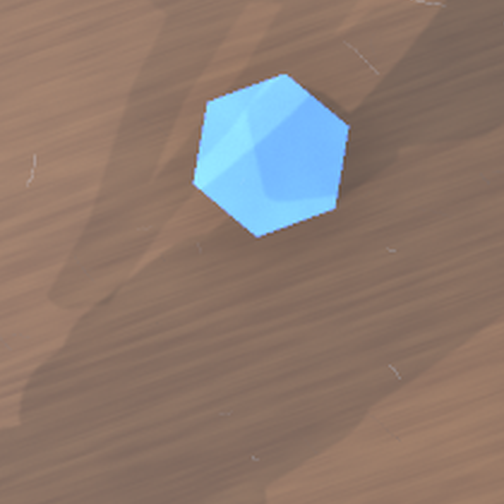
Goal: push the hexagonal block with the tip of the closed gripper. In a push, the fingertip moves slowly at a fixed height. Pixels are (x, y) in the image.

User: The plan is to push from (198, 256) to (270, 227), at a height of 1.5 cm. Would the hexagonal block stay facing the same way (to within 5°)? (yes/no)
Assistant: no

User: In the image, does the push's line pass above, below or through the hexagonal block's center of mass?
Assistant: Below it

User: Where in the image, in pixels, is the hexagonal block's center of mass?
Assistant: (270, 155)

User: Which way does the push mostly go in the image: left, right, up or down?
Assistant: right
